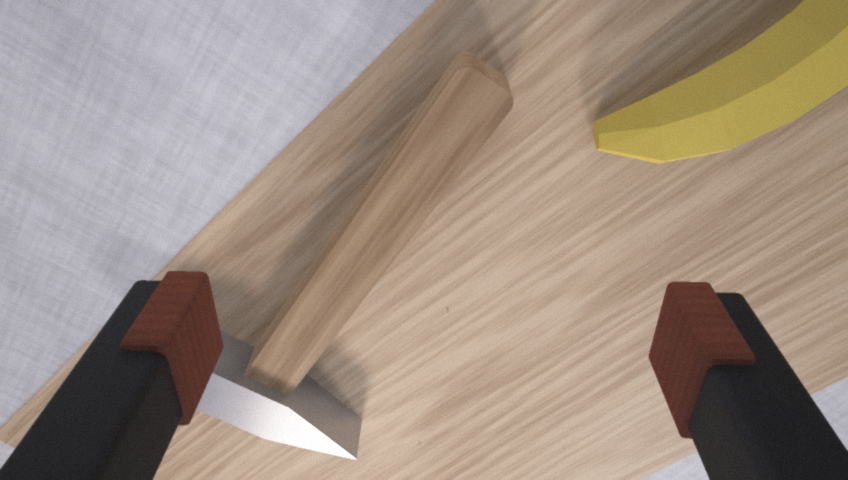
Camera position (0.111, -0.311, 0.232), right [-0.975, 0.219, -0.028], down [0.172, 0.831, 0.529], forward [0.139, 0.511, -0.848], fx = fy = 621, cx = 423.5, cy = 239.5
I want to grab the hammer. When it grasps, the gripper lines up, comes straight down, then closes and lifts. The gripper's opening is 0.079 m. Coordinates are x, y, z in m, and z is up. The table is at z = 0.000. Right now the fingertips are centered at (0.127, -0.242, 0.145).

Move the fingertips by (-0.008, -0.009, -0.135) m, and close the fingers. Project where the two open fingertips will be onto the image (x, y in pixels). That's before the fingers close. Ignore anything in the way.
(346, 51) and (569, 54)

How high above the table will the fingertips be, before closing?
0.010 m

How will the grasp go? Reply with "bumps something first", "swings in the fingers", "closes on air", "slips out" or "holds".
slips out
